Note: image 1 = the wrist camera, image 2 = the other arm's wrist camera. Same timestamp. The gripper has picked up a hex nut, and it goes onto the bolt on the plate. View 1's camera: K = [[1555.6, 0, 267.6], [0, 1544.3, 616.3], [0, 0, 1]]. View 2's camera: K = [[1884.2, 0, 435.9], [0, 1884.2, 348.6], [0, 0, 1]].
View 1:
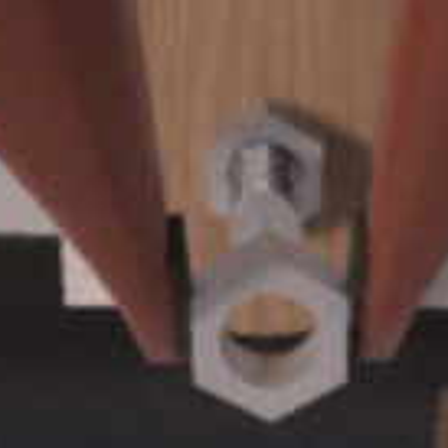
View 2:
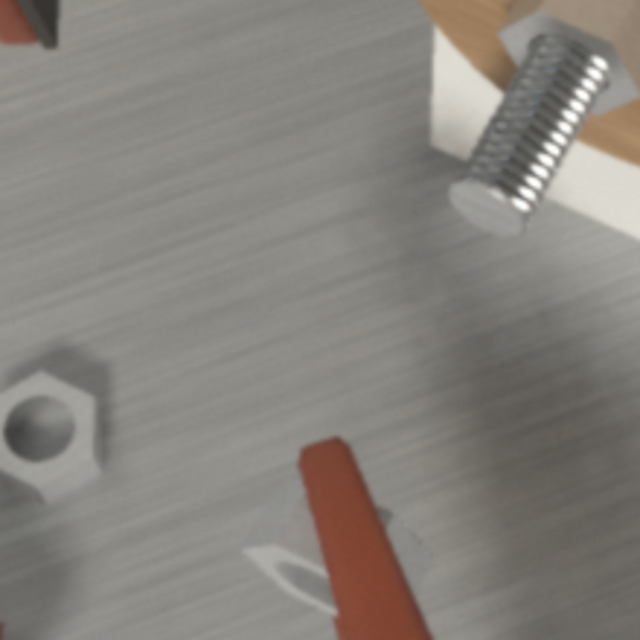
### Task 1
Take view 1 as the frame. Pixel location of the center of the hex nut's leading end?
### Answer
(269, 310)
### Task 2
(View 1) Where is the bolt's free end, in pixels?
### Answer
(265, 227)
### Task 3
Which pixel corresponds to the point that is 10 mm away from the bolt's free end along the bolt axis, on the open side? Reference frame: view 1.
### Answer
(265, 254)
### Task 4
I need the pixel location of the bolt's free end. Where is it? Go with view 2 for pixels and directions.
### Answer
(486, 211)
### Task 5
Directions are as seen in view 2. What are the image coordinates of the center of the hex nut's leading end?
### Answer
(357, 518)
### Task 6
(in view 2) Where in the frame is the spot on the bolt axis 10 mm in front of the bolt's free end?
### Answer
(447, 282)
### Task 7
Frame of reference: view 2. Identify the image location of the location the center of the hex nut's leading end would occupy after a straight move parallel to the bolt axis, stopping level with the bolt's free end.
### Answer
(517, 226)
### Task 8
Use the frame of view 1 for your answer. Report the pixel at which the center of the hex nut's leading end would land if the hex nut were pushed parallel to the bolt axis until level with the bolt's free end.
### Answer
(267, 199)
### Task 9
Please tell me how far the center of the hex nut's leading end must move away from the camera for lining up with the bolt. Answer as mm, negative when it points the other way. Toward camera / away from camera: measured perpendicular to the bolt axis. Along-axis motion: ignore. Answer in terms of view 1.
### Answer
+3.8
